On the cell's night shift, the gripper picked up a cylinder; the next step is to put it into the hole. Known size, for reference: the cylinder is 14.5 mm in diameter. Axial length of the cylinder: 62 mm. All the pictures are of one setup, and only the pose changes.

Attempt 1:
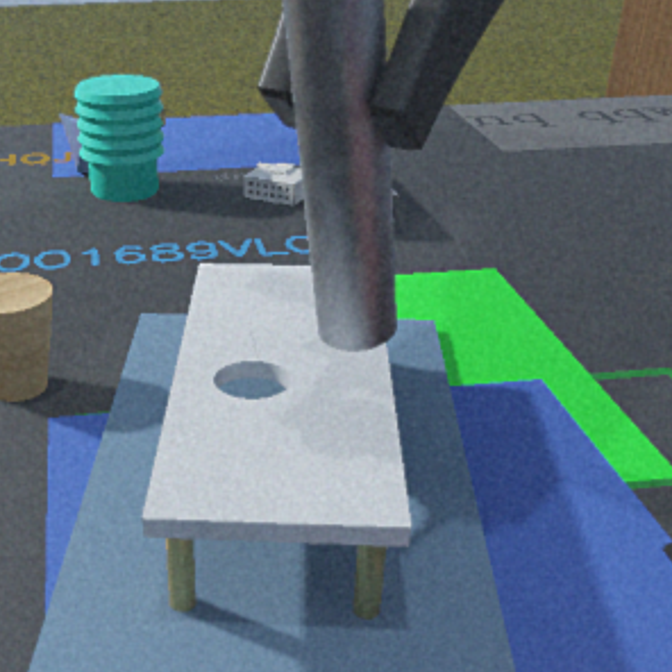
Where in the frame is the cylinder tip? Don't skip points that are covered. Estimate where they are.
[357, 327]

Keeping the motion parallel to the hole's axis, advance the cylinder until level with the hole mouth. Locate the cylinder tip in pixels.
[350, 420]

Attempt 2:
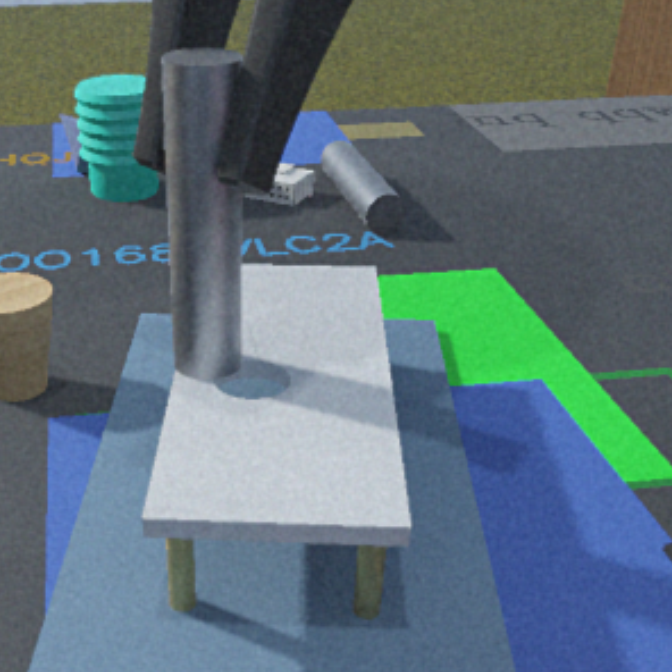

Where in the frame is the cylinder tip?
[207, 363]

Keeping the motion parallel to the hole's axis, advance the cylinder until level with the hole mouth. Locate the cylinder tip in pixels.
[207, 364]

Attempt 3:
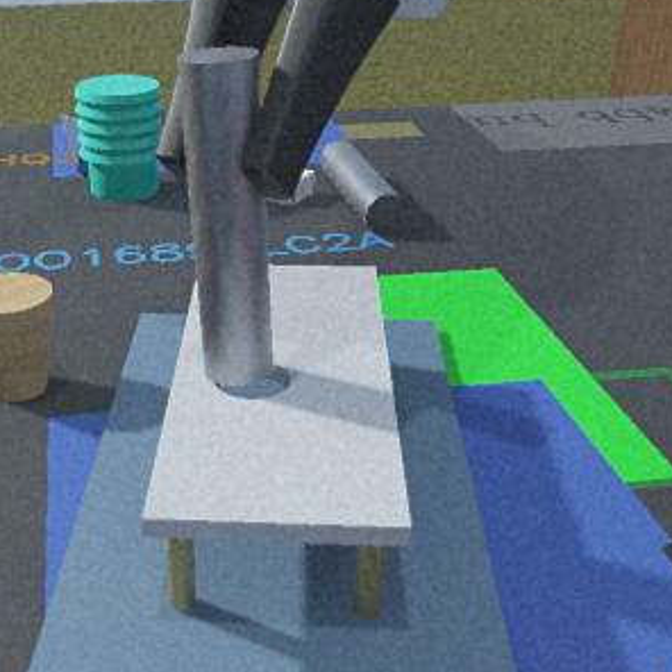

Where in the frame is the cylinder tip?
[238, 369]

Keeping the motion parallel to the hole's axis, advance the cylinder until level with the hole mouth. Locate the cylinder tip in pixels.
[239, 374]

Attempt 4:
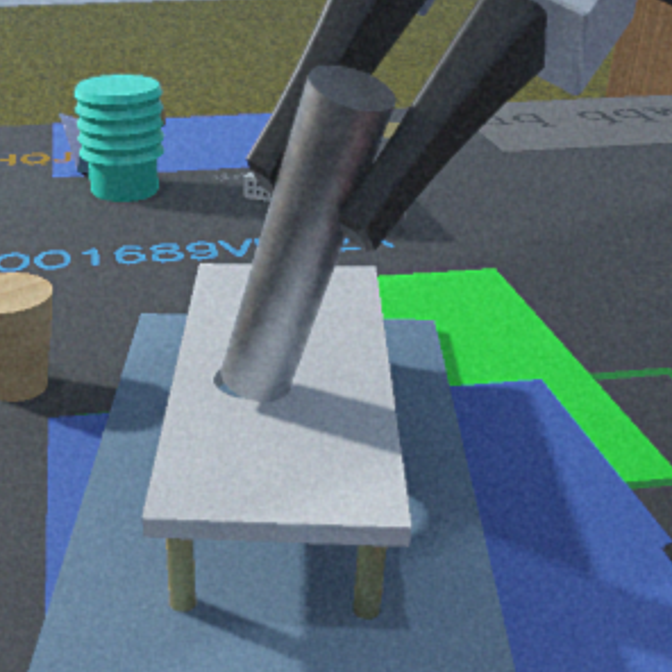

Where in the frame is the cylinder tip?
[255, 377]

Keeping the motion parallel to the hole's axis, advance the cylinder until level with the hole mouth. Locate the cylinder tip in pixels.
[255, 392]

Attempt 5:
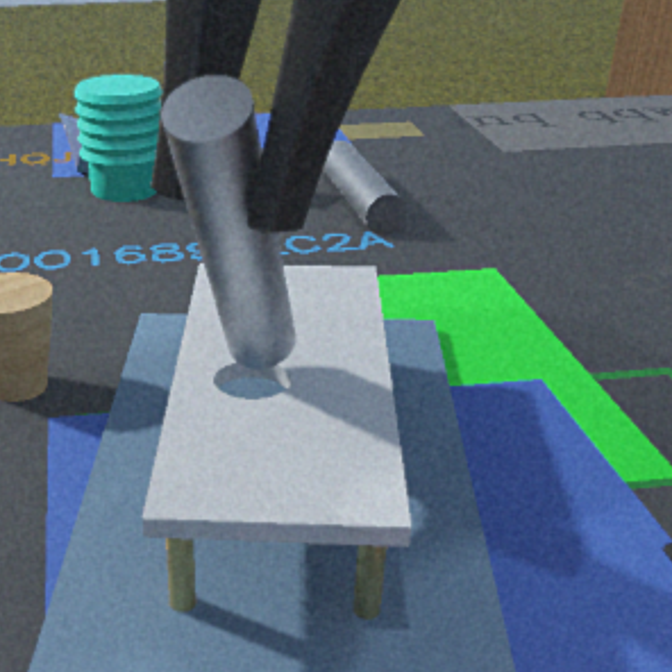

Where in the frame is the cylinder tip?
[261, 340]

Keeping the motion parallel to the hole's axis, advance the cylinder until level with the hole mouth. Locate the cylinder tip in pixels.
[261, 366]

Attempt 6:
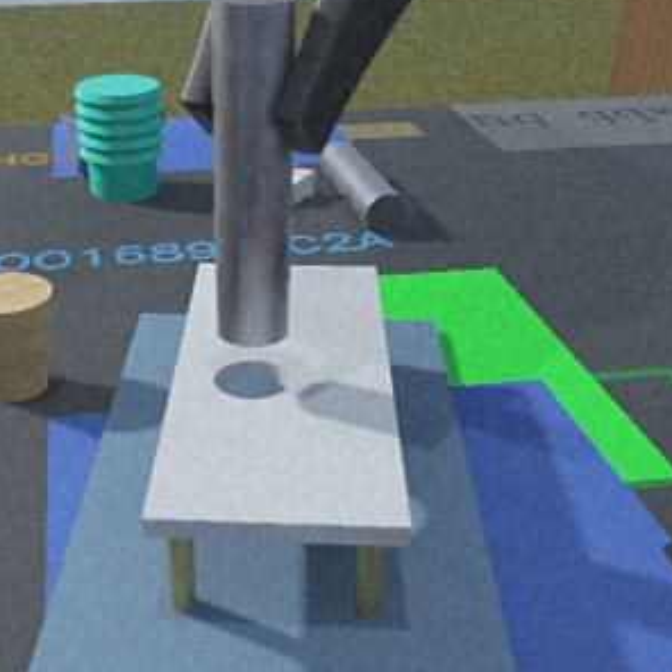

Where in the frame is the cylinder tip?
[252, 330]

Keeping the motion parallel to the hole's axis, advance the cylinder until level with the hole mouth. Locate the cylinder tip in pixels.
[252, 379]

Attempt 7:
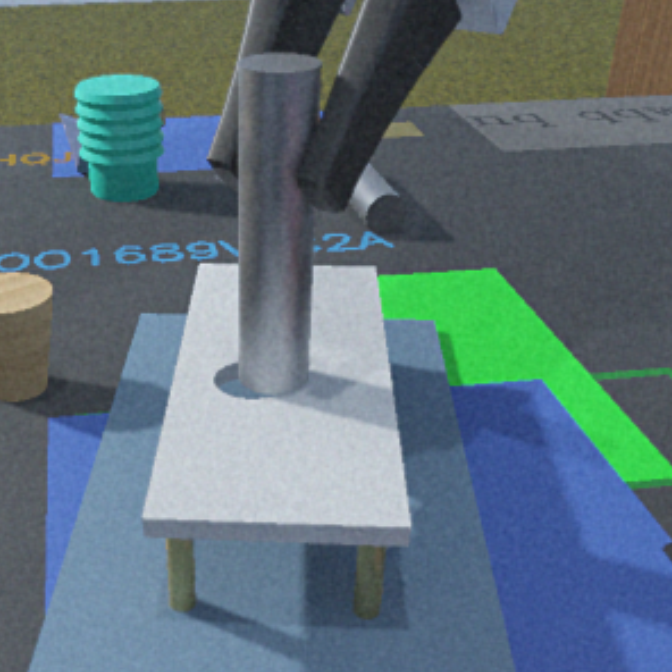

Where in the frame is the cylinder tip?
[273, 376]

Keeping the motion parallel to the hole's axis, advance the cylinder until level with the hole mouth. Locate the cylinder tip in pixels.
[273, 379]
